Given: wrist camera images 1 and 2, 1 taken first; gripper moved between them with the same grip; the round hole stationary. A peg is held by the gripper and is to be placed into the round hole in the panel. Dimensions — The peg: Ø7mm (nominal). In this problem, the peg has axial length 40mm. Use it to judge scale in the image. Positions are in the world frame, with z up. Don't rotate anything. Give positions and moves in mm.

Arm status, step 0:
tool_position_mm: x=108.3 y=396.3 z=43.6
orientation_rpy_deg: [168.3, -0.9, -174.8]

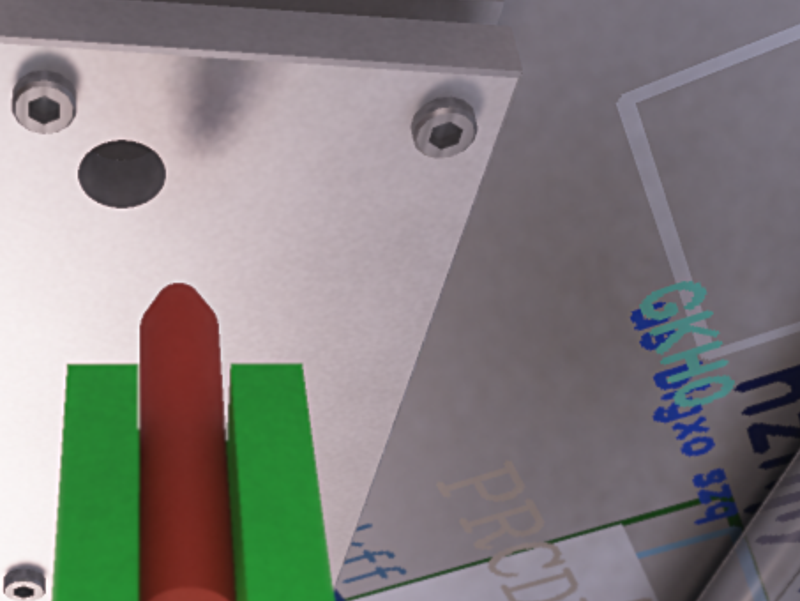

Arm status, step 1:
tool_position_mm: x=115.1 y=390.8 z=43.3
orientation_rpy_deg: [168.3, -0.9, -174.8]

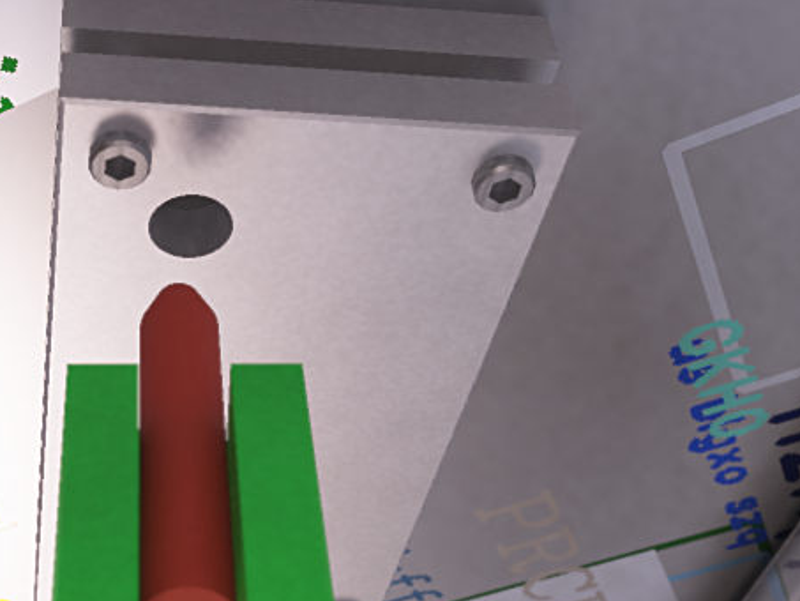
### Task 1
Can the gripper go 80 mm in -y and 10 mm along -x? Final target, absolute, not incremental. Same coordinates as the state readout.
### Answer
x=105.1 y=310.8 z=43.3
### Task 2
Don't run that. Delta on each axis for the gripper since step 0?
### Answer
x=6.8 y=-5.5 z=-0.3
